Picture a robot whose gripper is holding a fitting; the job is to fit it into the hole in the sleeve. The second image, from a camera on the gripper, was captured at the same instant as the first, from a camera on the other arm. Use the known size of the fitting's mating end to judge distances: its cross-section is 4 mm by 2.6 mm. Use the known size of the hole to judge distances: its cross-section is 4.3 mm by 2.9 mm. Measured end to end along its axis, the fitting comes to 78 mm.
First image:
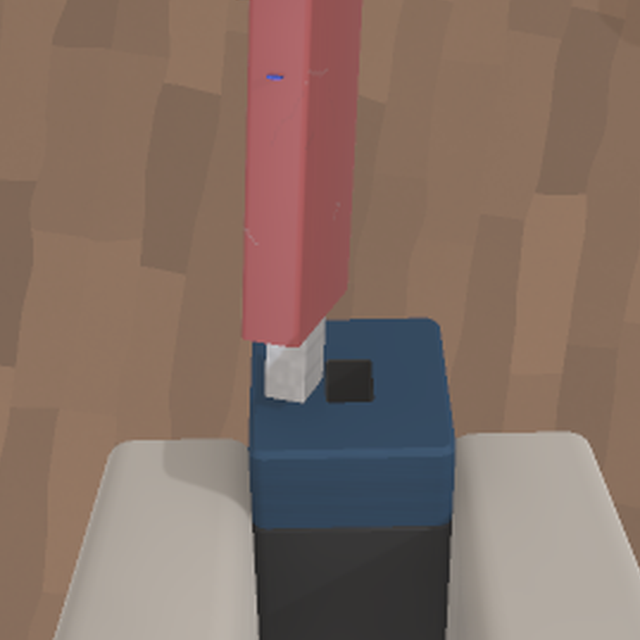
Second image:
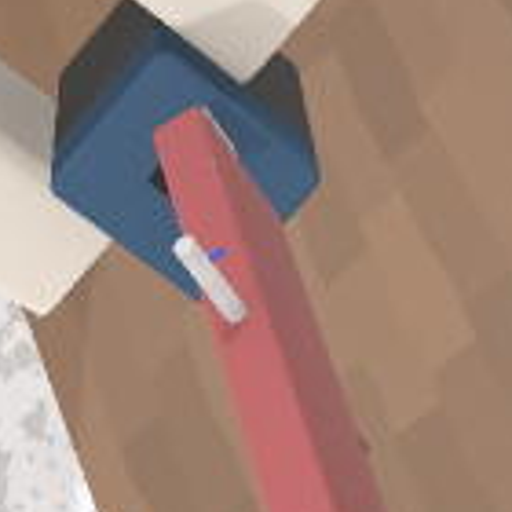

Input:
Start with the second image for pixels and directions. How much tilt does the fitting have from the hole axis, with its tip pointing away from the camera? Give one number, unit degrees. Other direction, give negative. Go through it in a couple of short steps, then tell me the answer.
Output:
Tip at [203, 136]
30 mm back along its center line: [292, 401]
If it were straight, that would be at [218, 315]
The difference has a component of 96.4 px further from the camera
At about 15.93 px/mm, that's 96.4 / 15.93 = 6.1 mm
Its tail end leans asin(6.1 / 30) = 12° that way, so its tip points nearer to the camera
Answer: -12

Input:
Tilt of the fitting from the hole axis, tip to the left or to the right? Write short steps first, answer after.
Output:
Tip at [203, 136]
30 mm back along its center line: [292, 401]
If it were straight, that would be at [218, 315]
The difference has a component of 68.8 px to the right
At about 17.59 px/mm, that's 68.8 / 17.59 = 3.9 mm
Its tail end leans asin(3.9 / 30) = 7° that way, so its tip points to the left
Answer: left

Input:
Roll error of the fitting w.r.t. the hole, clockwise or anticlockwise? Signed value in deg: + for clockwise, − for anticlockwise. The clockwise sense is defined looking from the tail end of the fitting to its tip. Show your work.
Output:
Across its tip, its midline runs from [186, 146] to [219, 126]
Matched to the hole, that would run from [190, 149] to [215, 122]
So it's rolled about 18° clockwise
Answer: +18

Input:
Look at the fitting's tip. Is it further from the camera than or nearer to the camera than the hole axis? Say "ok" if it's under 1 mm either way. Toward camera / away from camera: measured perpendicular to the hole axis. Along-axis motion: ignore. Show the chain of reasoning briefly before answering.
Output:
The second image: tip at [203, 136], hole at [186, 184]
The first image: tip at [294, 387], hole at [349, 380]
Let g be the gap along the axis, d the offset away from the second image's camera, and s the offset to the right in the second image
s ≈ 1.4 mm
In the second image it looks -3.2 mm out along the axis: 0.35 g + 0.94 d - 0.01 s = -3.2
In the first image it looks -0.5 mm out along the axis: 0.78 g + 0.44 d + 0.44 s = -0.5
Solving: g = 0.6 mm, d = -3.6 mm
Answer: nearer
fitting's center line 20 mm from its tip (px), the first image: [305, 82]
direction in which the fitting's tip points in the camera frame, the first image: [-0.04, 0.92, 0.38]
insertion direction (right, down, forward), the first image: [0.02, 0.81, 0.58]
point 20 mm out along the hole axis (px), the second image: [193, 300]
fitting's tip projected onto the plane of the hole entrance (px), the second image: [203, 132]
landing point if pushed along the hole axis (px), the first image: [294, 395]
